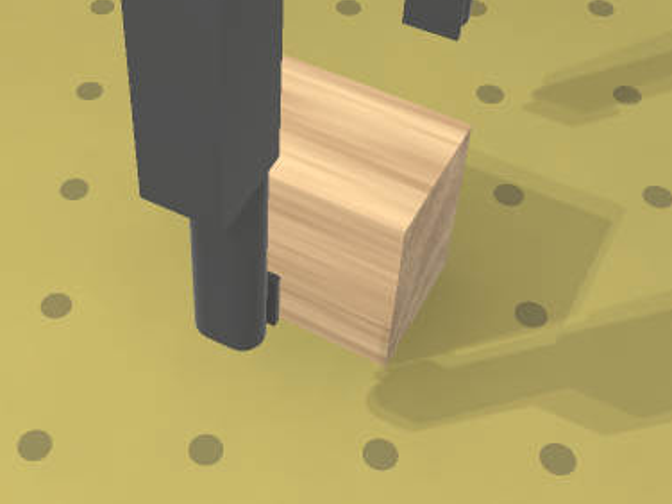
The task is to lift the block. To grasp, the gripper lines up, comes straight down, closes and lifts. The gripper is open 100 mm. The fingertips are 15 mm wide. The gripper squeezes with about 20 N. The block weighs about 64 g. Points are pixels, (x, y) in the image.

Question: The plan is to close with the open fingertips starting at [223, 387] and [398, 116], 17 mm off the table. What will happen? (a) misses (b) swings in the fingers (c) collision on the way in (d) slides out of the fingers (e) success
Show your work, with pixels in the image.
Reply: Way in: clear.
The fingers overlap it by 35 mm from their tips.
Width at the pads: 37 mm
Once gripped, the pads press on it head-on.
Weight: about 64 g
Center of mass: [327, 206], 1 mm horizontally from the middle of where it's gripped
The pads can hold that.
Answer: e
